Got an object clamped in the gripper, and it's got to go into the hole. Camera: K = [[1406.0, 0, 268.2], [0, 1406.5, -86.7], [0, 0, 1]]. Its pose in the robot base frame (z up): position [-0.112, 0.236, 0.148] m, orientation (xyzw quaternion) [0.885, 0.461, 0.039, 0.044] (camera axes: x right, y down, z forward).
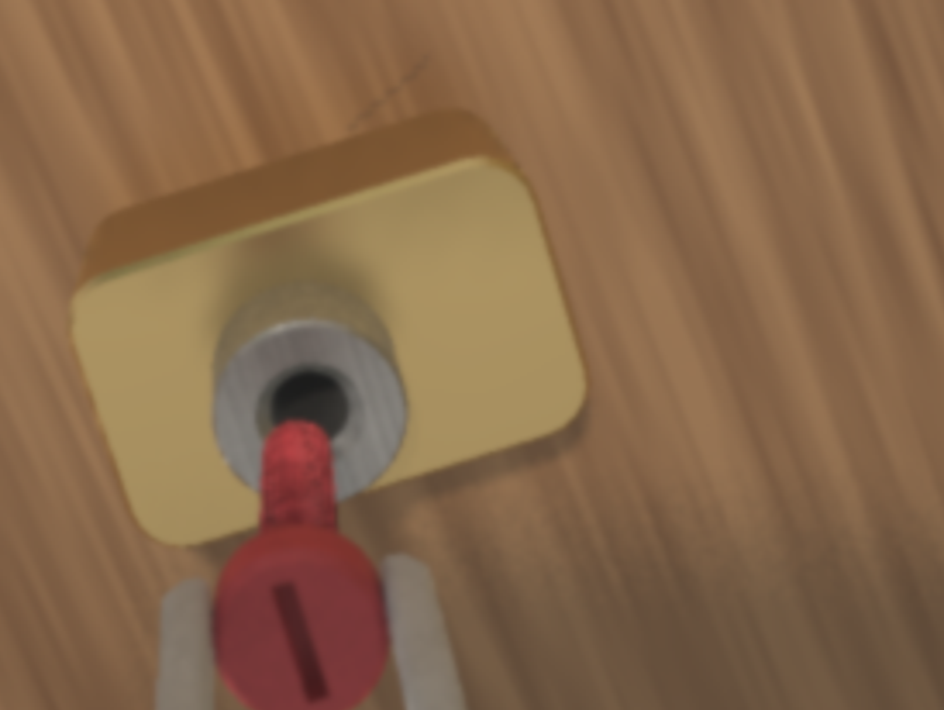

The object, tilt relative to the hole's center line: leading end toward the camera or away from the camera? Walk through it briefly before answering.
If it were straight, the object would be seen about 28° from end-on
It's seen about 23° from end-on
Its tail end leans 28 - 23 = 5° toward the camera, so its leading end points away from the camera
Answer: Away
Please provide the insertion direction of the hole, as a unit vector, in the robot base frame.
[0.00, 0.00, -1.00]
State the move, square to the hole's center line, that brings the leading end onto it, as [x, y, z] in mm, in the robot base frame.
[1.5, 0.9, 0.0]
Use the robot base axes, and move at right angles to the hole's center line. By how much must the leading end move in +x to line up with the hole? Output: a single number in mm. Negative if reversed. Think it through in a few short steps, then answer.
Move right ≈ 1.5 mm, along [0.48, 0.88, 0.00]
Move away from the camera ≈ 0.9 mm, along [0.88, -0.48, 0.00]
x: 1.5 × 0.48 + 0.9 × 0.88 = 1.5 mm
Answer: 1.5
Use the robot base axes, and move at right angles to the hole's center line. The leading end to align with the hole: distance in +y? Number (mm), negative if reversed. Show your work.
Move right ≈ 1.5 mm, along [0.48, 0.88, 0.00]
Move away from the camera ≈ 0.9 mm, along [0.88, -0.48, 0.00]
y: 1.5 × 0.88 + 0.9 × -0.48 = 0.9 mm
Answer: 0.9
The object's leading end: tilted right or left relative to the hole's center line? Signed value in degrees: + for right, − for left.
2
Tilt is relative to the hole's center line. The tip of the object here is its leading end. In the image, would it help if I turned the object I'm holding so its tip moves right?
No
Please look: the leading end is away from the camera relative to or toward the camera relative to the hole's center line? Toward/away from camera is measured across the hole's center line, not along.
Toward
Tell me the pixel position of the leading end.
[297, 454]
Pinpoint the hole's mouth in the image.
[310, 416]
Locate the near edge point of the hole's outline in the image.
[306, 377]
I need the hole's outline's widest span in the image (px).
81 px
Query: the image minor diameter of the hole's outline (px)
76 px
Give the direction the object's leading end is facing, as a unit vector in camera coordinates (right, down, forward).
[0.01, -0.03, 1.00]
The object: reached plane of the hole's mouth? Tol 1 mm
No
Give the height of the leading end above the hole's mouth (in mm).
8.3 mm
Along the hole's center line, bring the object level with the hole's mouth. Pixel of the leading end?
[292, 408]
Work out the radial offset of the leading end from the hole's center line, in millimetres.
1.8 mm
